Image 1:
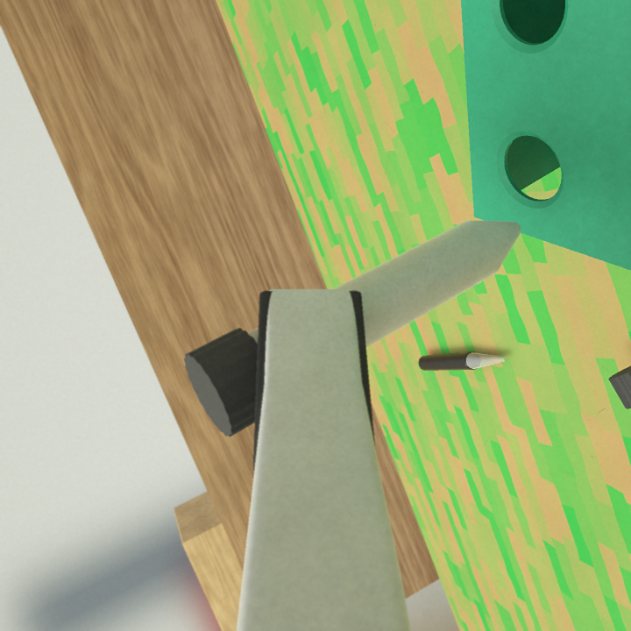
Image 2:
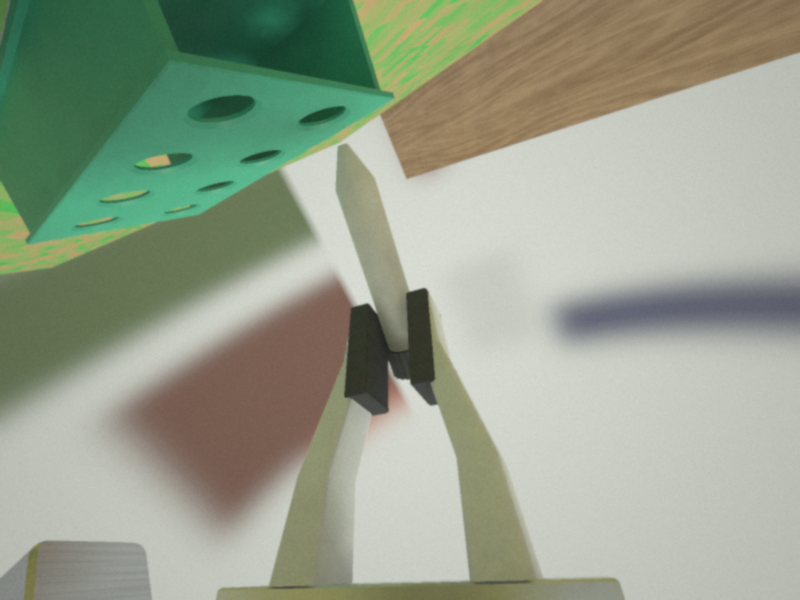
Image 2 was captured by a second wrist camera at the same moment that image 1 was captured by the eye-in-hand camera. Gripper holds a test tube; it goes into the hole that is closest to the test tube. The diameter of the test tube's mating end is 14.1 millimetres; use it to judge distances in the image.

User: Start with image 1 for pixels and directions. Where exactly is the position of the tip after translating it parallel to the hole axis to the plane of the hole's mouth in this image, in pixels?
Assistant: [547, 208]
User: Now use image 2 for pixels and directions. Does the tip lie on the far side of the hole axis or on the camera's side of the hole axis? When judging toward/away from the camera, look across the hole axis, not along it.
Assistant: camera's side
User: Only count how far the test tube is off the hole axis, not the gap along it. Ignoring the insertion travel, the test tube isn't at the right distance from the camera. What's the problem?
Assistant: It's too close to the camera.
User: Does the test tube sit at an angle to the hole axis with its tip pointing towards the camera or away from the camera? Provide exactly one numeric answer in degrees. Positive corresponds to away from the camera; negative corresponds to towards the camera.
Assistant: -2.8
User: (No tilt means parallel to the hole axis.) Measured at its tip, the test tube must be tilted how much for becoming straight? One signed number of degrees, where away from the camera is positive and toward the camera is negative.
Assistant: +2.8°
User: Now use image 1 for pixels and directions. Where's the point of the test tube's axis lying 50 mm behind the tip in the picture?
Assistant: [351, 317]
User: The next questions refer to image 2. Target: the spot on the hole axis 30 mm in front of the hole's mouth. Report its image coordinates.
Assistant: [352, 203]
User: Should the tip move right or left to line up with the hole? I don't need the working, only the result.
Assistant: left
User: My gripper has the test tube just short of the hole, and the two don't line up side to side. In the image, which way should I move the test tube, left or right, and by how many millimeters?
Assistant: Left, 3.2 mm
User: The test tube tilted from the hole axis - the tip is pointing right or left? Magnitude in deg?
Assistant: right, 0.9°
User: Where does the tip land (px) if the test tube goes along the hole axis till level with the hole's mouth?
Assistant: [329, 106]
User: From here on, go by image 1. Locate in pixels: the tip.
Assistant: [515, 228]
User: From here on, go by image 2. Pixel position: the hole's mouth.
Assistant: [323, 119]
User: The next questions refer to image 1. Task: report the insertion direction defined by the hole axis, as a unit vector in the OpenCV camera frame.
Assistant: [0.79, -0.47, 0.40]
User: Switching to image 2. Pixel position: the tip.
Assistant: [342, 145]
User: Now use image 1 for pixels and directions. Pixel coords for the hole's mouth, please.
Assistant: [528, 170]
